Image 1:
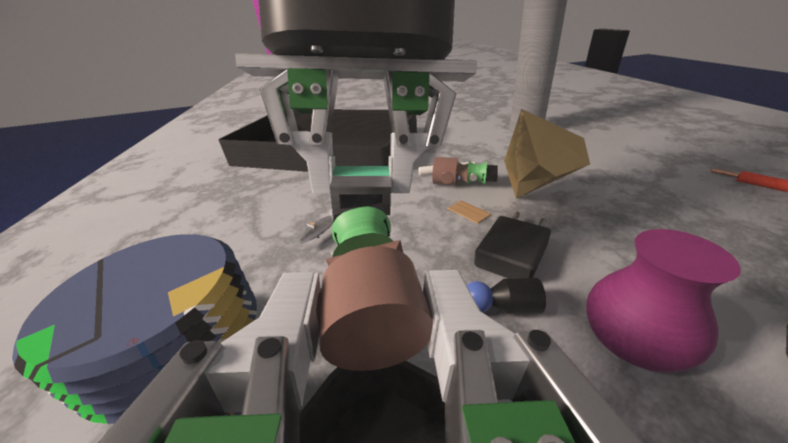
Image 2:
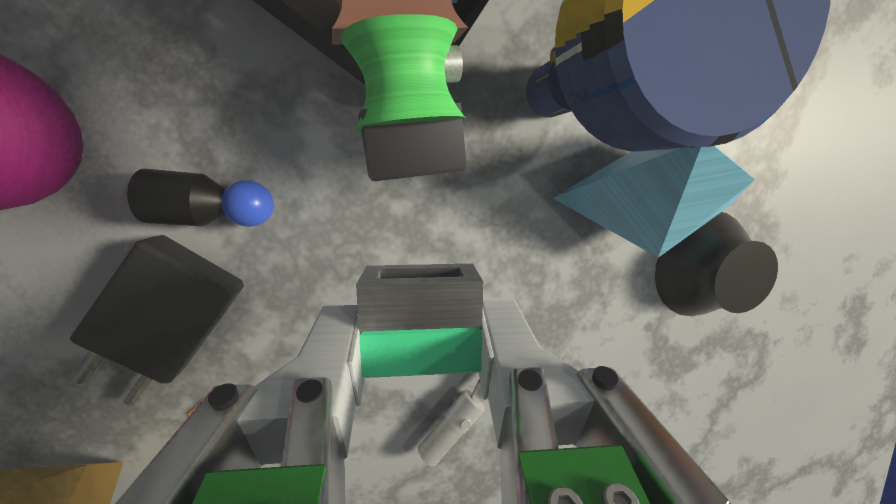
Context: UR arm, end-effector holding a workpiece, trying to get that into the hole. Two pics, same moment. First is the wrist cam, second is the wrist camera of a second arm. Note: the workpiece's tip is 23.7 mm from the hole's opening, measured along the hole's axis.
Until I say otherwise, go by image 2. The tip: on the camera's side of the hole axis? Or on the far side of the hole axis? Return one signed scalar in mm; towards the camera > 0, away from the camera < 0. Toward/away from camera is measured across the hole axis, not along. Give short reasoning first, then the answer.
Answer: Image 2: tip at (417, 175), hole at (420, 272)
Image 1: tip at (359, 216), hole at (361, 201)
Let g be the gap along the axis, d the offset away from image 2's camera, and s the offset to the right in image 2
s ≈ -0.2 mm
In image 2 it looks 20.7 mm out along the axis: 0.96 g + 0.28 d = 20.7
In image 1 it looks 5.9 mm out along the axis: 0.52 g + 0.85 d + 0.06 s = 5.9
Solving: g = 23.8 mm, d = -7.6 mm
=> 7.6

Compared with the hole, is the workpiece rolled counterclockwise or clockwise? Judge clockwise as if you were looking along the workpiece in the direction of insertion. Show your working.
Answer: Across its tip, its midline runs from (373, 181) to (459, 170)
Matched to the hole, that would run from (373, 180) to (461, 170)
So it's rolled about 13° counterclockwise
=> Counterclockwise

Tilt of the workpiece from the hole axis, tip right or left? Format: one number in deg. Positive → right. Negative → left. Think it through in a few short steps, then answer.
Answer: Tip at (417, 175)
30 mm back along its center line: (397, 17)
If it were straight, that would be at (414, 18)
The difference has a component of 17.0 px left
At about 5.19 px/mm, that's 17.0 / 5.19 = 3.3 mm
Its rear end leans asin(3.3 / 30) = 6° that way, so its tip points right
=> 6

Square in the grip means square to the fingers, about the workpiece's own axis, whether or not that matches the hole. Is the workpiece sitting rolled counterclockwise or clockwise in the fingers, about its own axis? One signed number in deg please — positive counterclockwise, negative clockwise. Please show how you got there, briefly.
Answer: Across its tip, its midline runs from (373, 181) to (459, 170)
Square in the fingers, that would run from (373, 180) to (461, 170)
So it's rolled about 13° counterclockwise
=> 13
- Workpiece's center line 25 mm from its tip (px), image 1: (365, 255)
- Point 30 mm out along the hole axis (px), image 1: (359, 239)
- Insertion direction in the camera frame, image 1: [-0.06, -0.57, 0.82]
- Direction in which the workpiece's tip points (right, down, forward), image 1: [-0.17, -0.55, 0.82]
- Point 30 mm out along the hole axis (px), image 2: (418, 147)
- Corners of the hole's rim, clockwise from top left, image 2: (380, 269), (459, 267), (463, 276), (376, 278)
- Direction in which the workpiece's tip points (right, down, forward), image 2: [0.11, 0.96, 0.25]
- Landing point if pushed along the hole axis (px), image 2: (419, 281)
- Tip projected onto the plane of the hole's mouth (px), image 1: (361, 188)

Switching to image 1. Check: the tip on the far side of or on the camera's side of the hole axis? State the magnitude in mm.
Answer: 7.4 mm to the camera's side
